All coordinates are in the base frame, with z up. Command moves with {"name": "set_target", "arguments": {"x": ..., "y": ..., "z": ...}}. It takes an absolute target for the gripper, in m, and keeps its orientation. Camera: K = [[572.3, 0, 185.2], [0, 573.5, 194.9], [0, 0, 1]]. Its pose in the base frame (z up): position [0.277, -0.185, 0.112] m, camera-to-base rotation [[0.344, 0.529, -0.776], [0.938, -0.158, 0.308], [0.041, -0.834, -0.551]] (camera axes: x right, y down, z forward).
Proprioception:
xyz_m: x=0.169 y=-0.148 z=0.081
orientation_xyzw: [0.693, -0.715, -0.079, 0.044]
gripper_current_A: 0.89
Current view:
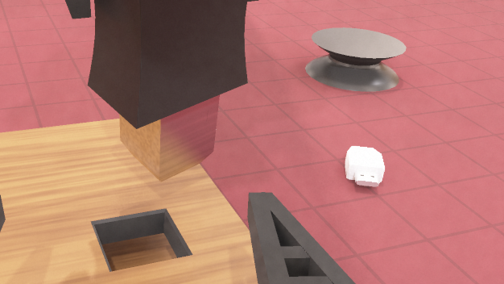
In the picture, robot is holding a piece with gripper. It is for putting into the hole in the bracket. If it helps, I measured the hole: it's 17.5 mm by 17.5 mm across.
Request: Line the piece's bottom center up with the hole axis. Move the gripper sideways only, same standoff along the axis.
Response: {"name": "set_target", "arguments": {"x": 0.182, "y": -0.158, "z": 0.081}}
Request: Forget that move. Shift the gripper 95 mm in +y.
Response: {"name": "set_target", "arguments": {"x": 0.169, "y": -0.053, "z": 0.081}}
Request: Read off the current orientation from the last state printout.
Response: [0.693, -0.715, -0.079, 0.044]
